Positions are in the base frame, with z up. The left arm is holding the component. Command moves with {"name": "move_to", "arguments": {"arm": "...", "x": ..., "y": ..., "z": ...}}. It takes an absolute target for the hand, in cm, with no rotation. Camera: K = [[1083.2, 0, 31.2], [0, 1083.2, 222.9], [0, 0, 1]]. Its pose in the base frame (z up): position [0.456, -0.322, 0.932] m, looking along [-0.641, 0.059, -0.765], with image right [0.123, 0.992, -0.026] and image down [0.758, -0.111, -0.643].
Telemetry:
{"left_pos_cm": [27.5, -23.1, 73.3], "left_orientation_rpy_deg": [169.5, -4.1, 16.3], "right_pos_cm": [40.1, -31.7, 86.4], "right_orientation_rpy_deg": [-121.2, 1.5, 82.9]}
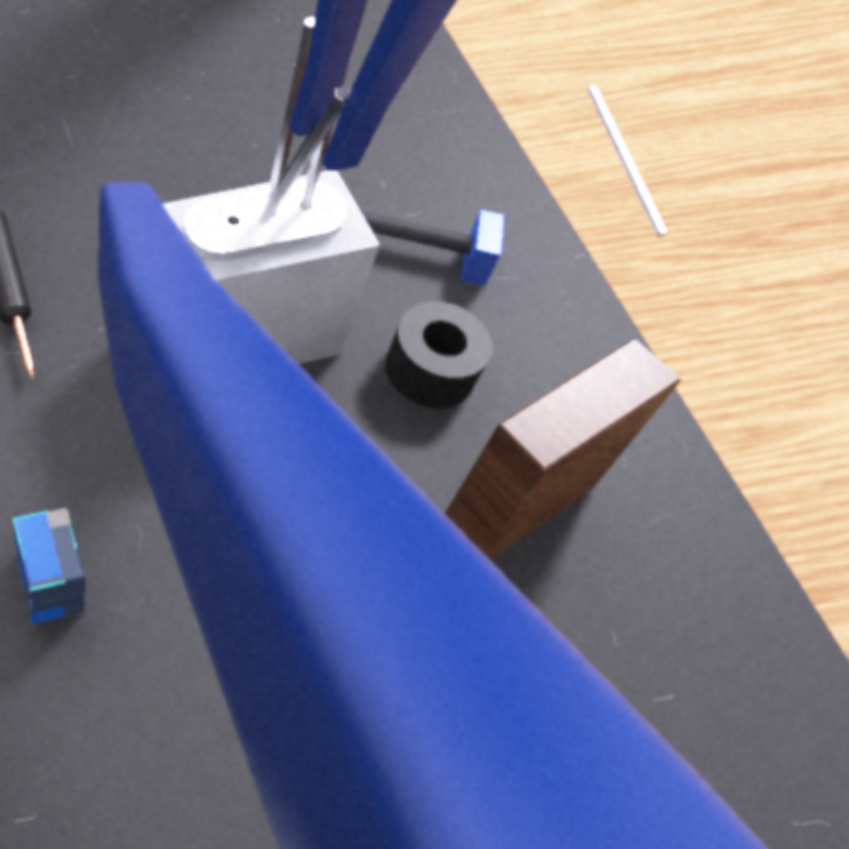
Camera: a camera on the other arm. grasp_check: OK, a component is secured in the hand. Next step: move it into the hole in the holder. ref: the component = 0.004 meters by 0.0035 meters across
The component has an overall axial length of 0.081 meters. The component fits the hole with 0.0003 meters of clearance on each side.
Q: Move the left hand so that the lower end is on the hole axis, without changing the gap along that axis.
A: {"name": "move_to", "arguments": {"arm": "left", "x": 27.0, "y": -23.8, "z": 73.3}}

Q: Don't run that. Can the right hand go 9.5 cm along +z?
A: {"name": "move_to", "arguments": {"arm": "right", "x": 40.1, "y": -31.7, "z": 95.9}}
